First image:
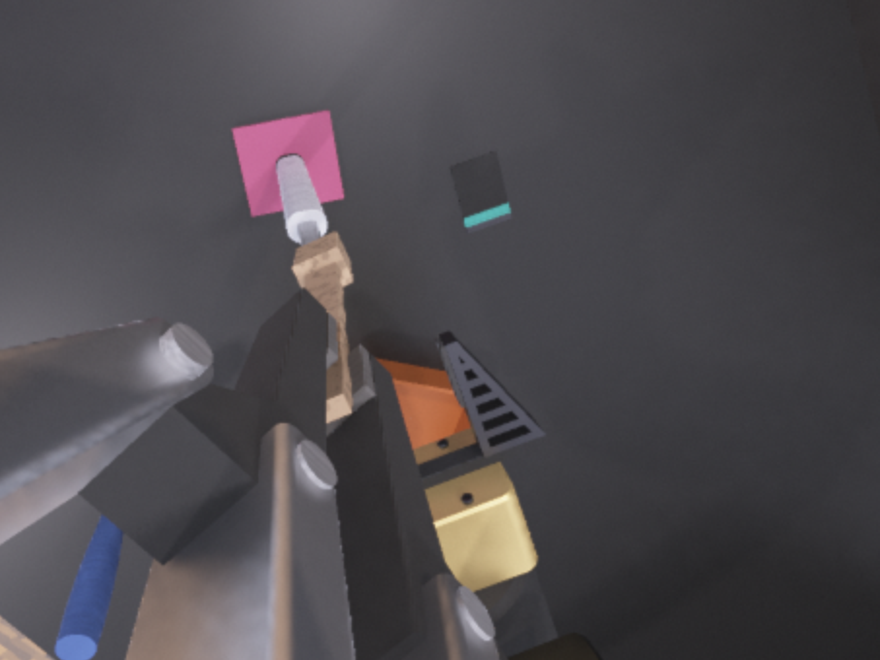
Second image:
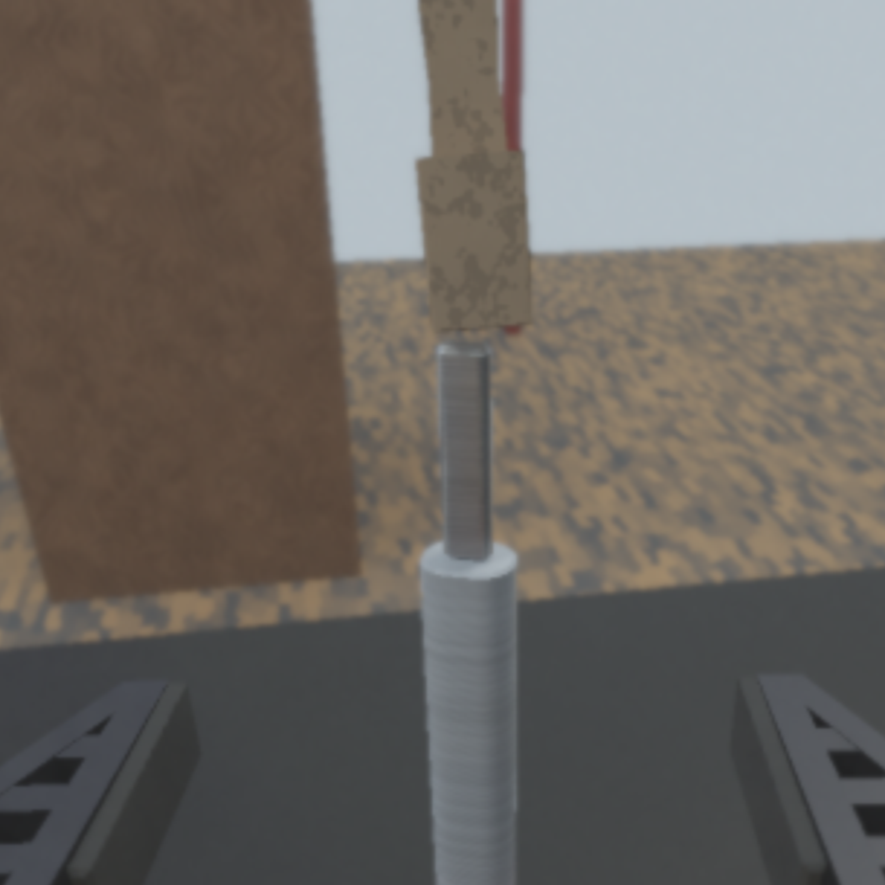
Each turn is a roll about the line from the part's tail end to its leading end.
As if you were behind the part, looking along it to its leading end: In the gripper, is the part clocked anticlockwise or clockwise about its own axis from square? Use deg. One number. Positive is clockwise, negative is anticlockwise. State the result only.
19.2
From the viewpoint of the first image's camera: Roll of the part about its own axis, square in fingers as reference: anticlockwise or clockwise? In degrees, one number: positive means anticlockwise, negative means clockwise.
-19.2
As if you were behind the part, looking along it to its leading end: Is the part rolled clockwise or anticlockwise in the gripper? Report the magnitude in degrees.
Clockwise, 19.2°
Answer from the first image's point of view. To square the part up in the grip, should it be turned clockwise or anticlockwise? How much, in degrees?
Anticlockwise, 19.2°
